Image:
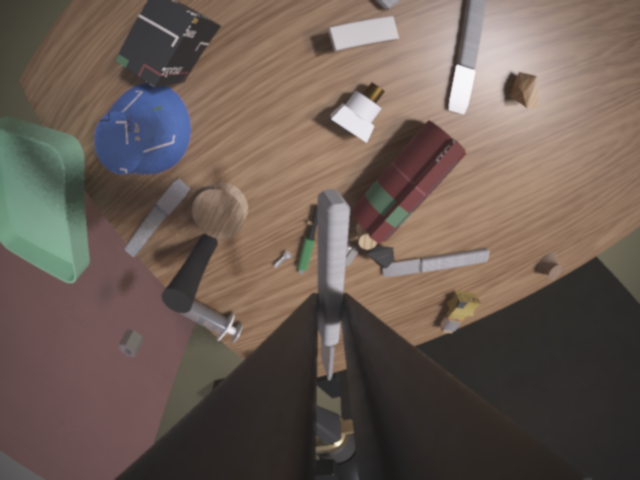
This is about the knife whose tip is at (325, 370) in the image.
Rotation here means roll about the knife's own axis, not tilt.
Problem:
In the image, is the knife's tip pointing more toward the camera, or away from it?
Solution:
Away
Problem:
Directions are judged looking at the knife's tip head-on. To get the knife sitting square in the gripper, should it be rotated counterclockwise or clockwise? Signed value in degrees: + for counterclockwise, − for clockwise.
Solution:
+16.3
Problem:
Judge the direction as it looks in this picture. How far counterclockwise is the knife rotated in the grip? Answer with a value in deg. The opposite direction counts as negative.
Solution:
+16.3
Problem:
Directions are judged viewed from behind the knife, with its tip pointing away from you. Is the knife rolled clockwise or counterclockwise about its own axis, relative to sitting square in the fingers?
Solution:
Counterclockwise
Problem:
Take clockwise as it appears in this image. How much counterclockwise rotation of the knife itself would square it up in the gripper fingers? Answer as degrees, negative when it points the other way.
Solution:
-16.3
